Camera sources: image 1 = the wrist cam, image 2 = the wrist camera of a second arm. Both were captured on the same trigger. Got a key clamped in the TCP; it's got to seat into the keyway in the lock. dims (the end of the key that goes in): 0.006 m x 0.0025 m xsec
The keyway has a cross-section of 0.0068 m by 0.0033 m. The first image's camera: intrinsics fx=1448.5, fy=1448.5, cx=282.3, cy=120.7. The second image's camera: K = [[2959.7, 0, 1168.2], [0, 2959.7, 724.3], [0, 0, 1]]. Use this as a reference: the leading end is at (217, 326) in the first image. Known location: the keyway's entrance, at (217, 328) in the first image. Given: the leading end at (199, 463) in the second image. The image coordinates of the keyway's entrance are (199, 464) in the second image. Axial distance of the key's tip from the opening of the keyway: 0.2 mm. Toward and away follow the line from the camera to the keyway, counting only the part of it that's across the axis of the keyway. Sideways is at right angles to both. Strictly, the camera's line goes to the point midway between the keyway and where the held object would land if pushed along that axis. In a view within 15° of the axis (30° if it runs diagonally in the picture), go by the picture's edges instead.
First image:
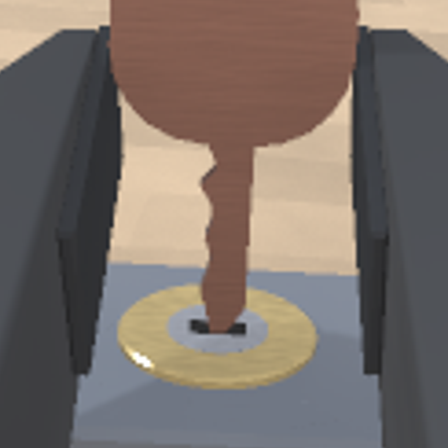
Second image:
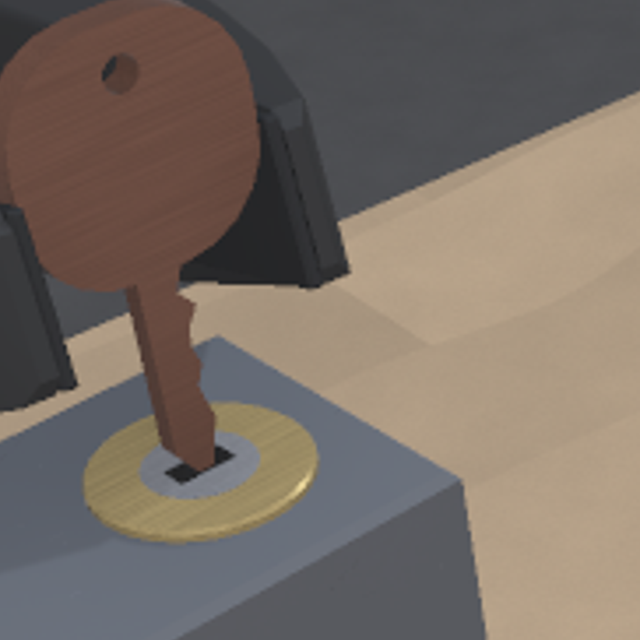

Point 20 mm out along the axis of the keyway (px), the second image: (162, 298)
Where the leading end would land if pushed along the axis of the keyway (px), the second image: (199, 464)
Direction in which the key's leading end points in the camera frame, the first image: [-0.06, 0.93, 0.35]
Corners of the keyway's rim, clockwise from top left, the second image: (162, 472), (217, 444), (236, 456), (181, 485)
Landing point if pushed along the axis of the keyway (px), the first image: (217, 328)

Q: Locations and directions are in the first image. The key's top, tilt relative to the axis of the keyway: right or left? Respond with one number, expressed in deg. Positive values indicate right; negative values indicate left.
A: 0
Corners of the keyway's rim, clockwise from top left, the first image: (189, 319), (246, 322), (246, 336), (188, 333)
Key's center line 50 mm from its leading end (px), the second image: (98, 18)
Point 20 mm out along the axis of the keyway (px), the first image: (226, 171)

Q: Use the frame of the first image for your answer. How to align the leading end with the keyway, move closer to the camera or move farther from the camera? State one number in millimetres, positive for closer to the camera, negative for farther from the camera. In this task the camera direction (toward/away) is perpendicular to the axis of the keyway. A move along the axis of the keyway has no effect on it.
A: 0
